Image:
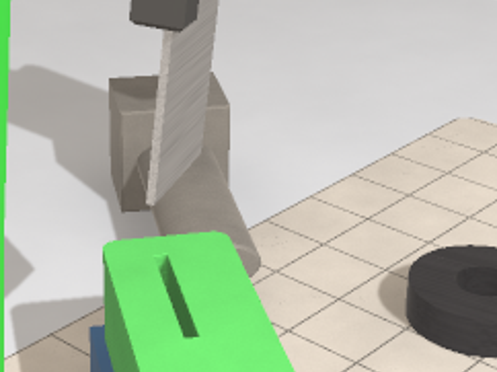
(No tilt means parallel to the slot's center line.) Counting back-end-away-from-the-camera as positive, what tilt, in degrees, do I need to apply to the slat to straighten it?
-5 degrees
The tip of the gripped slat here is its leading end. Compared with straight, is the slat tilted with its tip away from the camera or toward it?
It's tilted with its tip toward the camera.
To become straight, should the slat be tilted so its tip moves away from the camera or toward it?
It should be tilted so its tip moves away from the camera.
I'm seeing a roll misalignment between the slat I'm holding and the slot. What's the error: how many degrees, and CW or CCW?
28° CW
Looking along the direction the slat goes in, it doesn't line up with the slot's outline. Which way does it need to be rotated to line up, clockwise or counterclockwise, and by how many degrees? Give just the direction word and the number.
counterclockwise 28
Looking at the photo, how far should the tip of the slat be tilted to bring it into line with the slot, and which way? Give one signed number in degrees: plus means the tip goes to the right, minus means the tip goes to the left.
6°
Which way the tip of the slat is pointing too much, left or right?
It points too much to the left.
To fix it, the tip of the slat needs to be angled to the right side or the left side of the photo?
It needs to be angled to the right side.
